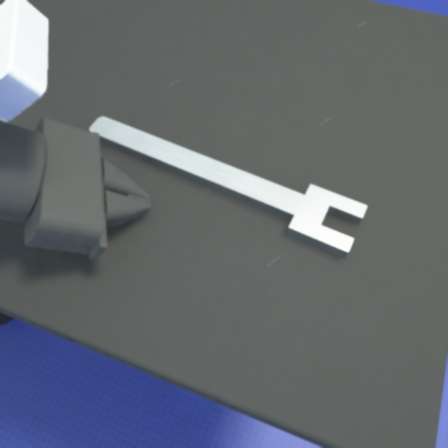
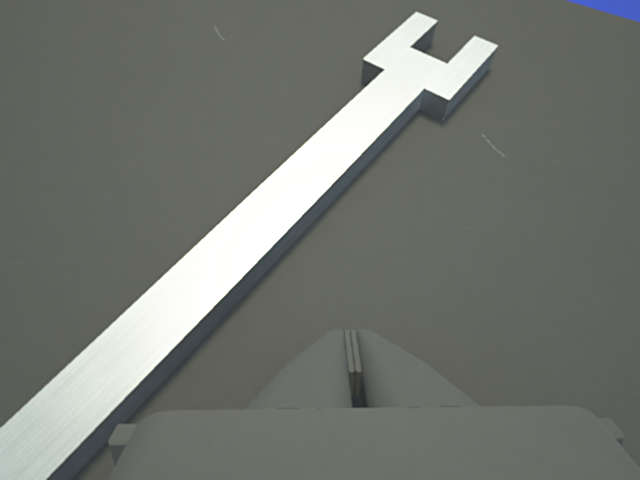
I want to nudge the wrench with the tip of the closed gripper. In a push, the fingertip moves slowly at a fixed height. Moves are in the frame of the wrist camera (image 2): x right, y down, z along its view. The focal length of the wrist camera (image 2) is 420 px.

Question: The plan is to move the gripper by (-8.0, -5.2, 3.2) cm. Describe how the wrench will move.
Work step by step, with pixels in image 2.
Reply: The push goes from (349, 341) to (153, 199).
In image 2, it goes mostly left.
The center of mass is at (315, 176).
The push's line passes below the center of mass.
Pushing left, below the center of mass, turns it clockwise.
Answer: It slides, and turns clockwise by about 25° (seen from above).

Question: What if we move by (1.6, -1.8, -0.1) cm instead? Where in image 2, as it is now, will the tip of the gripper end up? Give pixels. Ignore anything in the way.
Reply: (396, 290)

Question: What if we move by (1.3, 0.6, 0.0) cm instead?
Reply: (388, 358)

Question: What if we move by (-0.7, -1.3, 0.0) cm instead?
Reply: (328, 305)

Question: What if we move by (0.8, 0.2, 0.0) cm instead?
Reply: (374, 347)
